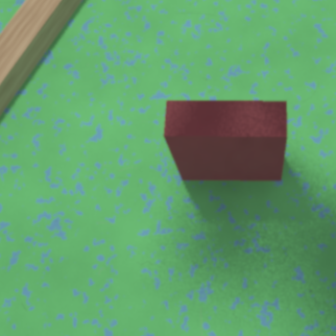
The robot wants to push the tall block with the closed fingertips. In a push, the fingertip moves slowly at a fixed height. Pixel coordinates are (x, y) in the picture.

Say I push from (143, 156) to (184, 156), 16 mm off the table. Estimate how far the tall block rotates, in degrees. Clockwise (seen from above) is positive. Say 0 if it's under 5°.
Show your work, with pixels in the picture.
In the picture, it goes mostly right.
The center of mass is at (229, 144). Projected to the push's height, it's at (230, 156).
The push's line passes through the center of mass.
Pushing right, through the center of mass, slides it with almost no turn.
Answer: 0
